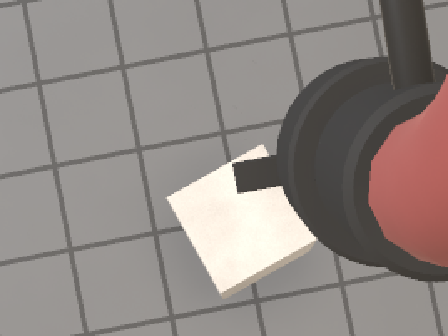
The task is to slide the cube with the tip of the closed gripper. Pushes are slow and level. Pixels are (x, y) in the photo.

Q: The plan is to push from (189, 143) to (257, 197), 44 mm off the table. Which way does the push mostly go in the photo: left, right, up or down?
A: right

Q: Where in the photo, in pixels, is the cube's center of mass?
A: (241, 226)

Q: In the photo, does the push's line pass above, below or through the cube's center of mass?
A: Above it

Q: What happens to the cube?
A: It slides, and turns clockwise by about 25° (seen from above).
